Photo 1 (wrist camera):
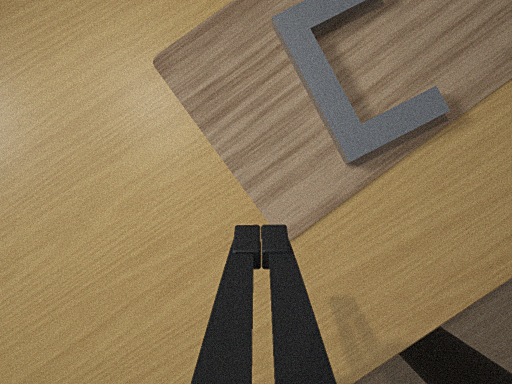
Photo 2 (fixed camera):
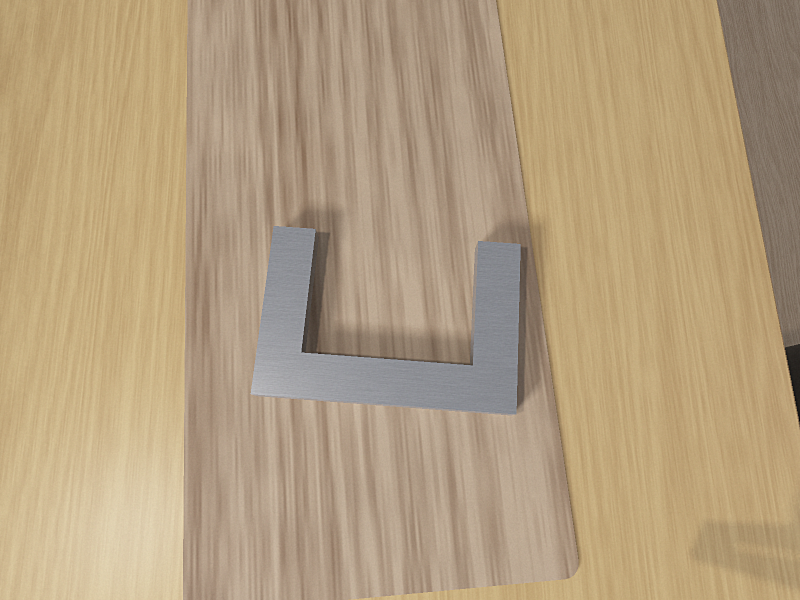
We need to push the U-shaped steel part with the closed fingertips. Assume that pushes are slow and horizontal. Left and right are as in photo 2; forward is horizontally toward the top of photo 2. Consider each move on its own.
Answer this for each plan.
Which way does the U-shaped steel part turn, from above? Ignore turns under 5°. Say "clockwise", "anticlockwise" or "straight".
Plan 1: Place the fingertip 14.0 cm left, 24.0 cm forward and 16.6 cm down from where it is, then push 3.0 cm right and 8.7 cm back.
anticlockwise
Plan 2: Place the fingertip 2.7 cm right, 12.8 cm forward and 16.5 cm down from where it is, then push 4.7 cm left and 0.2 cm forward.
straight
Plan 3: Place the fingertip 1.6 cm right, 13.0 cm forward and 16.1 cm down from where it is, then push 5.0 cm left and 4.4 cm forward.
anticlockwise
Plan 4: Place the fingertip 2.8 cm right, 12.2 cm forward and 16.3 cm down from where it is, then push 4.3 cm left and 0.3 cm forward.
straight
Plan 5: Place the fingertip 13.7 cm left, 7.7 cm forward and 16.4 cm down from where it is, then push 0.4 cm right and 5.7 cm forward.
clockwise
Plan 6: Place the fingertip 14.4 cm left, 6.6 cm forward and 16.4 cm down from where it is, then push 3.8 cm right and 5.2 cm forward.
clockwise
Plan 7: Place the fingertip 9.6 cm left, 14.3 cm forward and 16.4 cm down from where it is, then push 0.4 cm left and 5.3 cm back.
anticlockwise
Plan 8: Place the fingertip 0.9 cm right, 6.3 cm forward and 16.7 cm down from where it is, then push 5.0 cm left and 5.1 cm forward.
anticlockwise
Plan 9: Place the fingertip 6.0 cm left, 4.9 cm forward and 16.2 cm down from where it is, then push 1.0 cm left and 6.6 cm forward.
straight
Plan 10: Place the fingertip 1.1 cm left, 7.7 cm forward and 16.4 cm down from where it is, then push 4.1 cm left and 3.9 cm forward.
anticlockwise
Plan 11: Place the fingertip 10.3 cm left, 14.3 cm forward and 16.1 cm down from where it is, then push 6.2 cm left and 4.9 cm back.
anticlockwise
